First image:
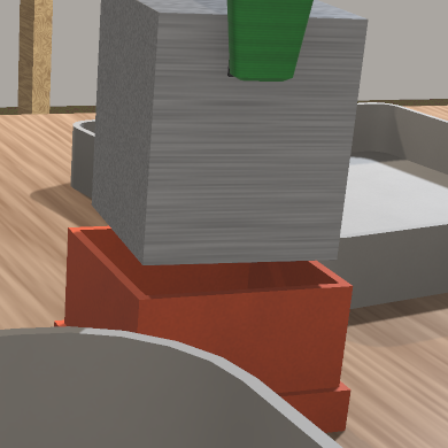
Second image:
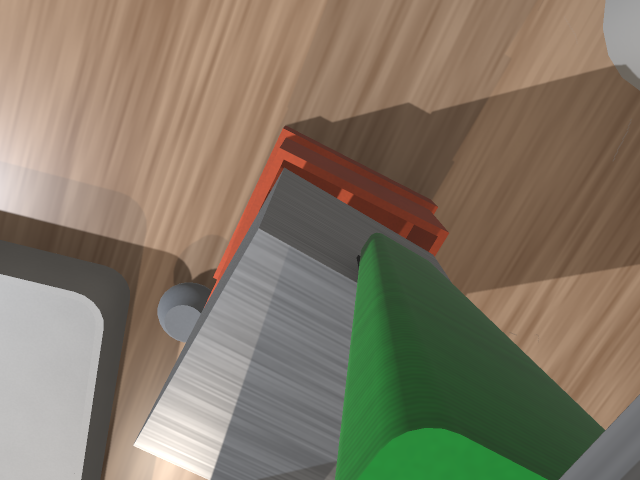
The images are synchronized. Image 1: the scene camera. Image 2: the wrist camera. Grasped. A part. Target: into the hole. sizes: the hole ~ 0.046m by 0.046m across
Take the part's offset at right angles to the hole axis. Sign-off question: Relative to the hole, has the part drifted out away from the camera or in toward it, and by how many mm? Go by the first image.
Out away from the camera, 2.1 mm
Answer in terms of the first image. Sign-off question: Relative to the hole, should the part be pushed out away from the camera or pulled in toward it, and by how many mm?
In toward the camera, 2.1 mm
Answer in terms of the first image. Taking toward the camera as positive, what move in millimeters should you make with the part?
2.1 mm
